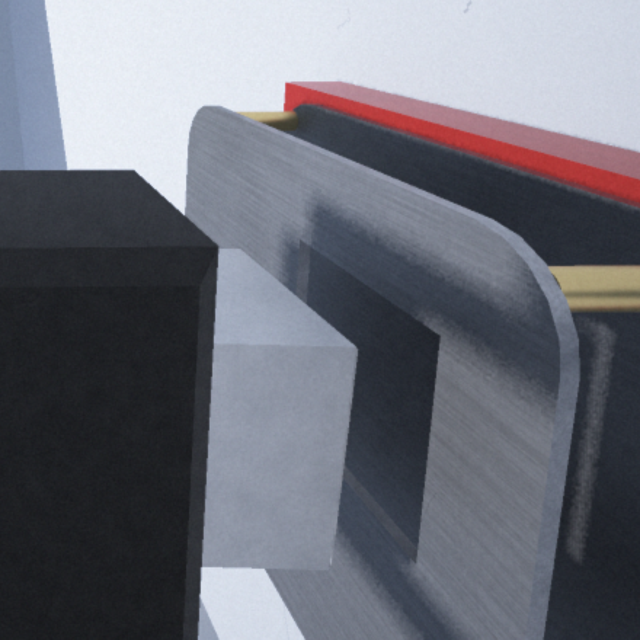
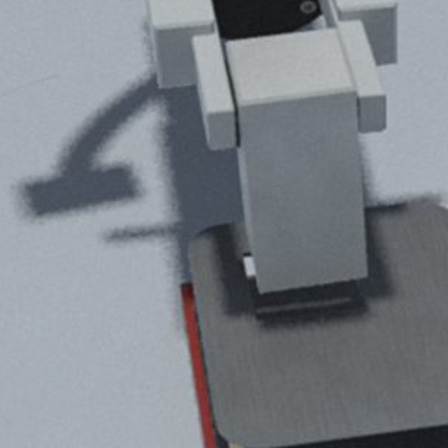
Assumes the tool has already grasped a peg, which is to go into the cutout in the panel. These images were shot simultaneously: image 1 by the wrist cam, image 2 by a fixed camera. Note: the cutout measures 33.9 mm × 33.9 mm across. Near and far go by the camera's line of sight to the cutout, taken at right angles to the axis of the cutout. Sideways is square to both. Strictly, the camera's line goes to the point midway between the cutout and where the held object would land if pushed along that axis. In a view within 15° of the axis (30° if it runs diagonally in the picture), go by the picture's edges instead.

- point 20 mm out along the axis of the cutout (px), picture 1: x=224, y=381
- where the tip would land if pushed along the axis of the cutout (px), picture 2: x=306, y=279
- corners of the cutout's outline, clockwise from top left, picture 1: x=299, y=239, x=440, y=335, x=416, y=564, x=287, y=411
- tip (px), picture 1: x=285, y=388
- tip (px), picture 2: x=305, y=253
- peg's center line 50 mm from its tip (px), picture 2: x=294, y=122

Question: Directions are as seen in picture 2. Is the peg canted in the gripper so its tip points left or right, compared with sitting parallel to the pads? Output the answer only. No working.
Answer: right
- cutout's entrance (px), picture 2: x=302, y=279
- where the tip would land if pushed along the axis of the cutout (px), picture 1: x=350, y=388

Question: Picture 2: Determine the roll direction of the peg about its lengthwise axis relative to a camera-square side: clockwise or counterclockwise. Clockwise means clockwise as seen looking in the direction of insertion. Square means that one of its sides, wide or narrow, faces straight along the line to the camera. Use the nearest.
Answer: counterclockwise

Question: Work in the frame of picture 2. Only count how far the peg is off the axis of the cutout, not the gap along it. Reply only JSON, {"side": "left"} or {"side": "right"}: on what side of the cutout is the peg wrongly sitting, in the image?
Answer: {"side": "right"}

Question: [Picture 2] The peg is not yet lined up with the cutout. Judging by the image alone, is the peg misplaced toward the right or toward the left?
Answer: Toward the right
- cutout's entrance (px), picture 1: x=350, y=380

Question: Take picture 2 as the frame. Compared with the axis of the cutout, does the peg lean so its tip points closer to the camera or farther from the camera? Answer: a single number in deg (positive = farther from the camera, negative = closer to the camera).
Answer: 0
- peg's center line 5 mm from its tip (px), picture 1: x=253, y=388

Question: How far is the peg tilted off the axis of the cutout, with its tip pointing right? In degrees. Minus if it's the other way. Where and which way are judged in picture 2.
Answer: +2

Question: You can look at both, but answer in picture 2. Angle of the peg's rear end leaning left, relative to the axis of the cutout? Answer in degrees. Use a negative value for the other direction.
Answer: +2
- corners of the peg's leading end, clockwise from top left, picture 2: x=249, y=230, x=347, y=216, x=363, y=277, x=262, y=292
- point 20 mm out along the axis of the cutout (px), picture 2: x=300, y=229
